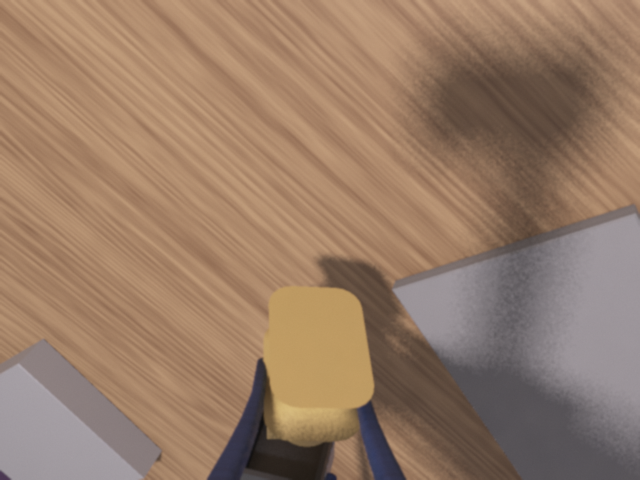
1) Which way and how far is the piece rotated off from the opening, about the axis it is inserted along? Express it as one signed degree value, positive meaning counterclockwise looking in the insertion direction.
+18°
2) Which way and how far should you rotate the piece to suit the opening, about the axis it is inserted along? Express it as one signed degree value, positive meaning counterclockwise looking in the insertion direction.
-18°
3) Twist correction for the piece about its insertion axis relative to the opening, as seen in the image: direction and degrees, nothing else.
clockwise 18°
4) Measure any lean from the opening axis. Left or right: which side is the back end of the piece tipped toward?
Right
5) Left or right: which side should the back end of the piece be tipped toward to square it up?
Left
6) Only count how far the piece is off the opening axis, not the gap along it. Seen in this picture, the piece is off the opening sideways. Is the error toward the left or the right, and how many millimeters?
Toward the right, 4.6 mm
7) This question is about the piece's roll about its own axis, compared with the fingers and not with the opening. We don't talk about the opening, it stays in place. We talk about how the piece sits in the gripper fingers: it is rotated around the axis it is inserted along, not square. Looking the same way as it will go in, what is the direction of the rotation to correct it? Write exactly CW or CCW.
CW
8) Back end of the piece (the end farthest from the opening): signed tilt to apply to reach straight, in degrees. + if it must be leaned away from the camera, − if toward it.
3°
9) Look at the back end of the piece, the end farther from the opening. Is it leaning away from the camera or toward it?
Toward it
